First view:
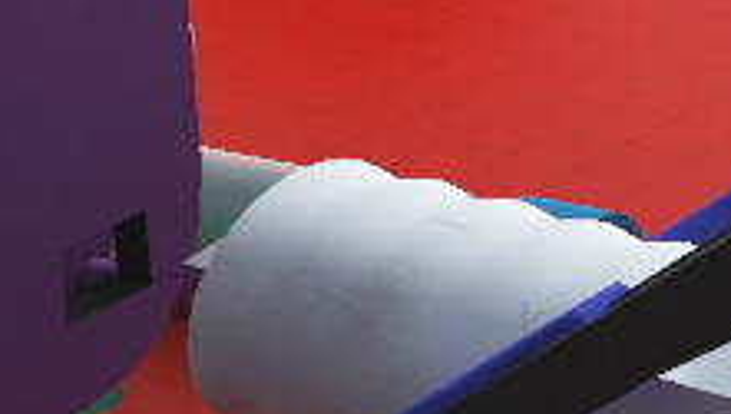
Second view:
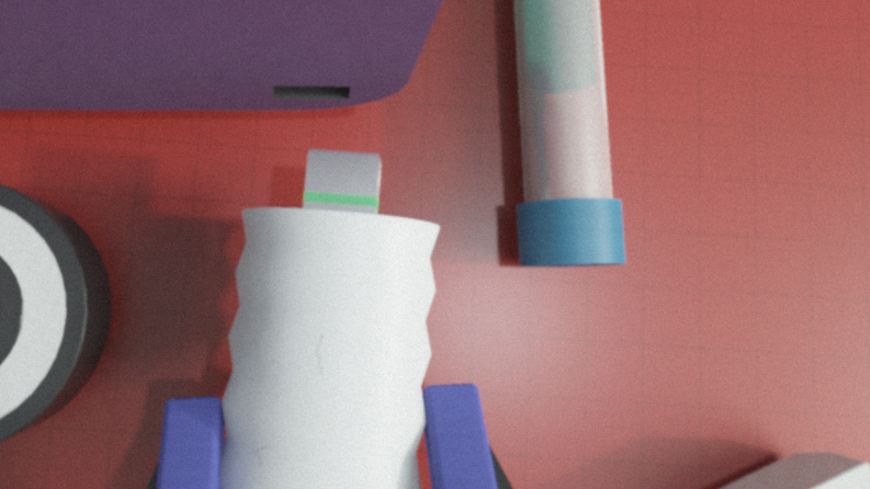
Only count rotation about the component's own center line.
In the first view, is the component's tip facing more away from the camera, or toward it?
away
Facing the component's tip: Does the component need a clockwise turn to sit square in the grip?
no
